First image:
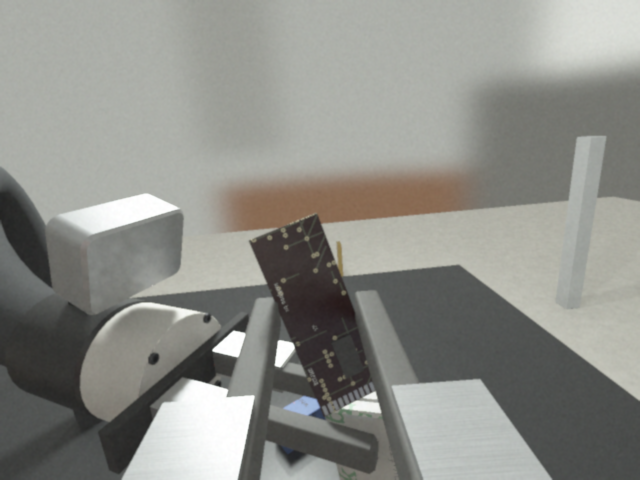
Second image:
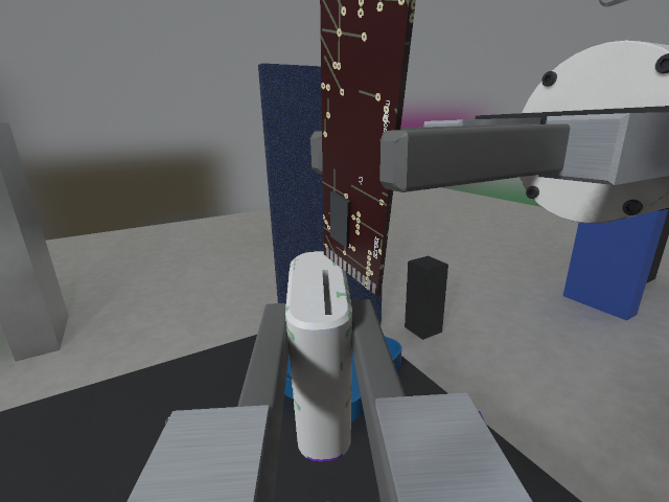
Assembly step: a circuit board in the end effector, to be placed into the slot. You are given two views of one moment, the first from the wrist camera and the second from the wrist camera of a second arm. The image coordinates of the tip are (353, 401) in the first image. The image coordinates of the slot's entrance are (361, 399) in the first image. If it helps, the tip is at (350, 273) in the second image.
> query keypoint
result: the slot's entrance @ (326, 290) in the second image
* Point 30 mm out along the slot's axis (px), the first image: (346, 327)
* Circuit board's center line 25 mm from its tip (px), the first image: (328, 338)
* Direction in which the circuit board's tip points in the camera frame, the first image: [0.36, 0.92, 0.17]
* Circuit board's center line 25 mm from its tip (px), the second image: (353, 197)
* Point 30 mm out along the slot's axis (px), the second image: (324, 191)
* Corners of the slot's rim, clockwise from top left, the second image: (322, 269), (328, 269), (332, 314), (325, 315)
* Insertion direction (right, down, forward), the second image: [0.01, 0.89, 0.46]
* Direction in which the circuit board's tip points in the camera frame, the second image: [-0.01, 0.79, 0.61]
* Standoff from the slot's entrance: 5.2 mm
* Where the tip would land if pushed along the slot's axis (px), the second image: (350, 288)
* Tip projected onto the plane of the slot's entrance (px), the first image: (356, 413)
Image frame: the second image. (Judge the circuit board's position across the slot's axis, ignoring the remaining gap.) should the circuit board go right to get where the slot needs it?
no
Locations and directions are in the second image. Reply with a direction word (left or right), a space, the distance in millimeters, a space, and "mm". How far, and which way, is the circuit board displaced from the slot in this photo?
right 7.0 mm
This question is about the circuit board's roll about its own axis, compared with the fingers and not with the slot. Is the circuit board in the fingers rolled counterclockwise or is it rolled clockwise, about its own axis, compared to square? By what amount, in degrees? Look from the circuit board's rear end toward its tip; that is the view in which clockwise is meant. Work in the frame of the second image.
10.4° counterclockwise
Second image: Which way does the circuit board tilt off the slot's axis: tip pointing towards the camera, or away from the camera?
Away
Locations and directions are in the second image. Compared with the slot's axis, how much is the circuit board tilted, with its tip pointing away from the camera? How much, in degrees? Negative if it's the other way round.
10.1
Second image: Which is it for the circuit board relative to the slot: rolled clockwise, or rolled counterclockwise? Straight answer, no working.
Counterclockwise
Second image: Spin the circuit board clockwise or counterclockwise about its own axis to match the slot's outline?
Clockwise
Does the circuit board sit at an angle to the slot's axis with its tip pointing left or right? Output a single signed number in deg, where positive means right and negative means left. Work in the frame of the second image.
-1.2
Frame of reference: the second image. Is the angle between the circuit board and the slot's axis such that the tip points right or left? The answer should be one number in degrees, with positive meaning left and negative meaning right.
1.2
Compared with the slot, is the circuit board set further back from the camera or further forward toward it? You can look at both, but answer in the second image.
Further back
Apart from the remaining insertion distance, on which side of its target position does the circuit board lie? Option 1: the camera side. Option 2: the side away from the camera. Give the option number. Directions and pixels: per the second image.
2
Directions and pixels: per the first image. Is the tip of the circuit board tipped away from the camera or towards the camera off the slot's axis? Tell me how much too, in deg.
3.7° towards
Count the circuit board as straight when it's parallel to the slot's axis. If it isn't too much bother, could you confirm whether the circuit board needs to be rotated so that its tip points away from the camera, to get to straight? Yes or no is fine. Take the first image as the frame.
Yes
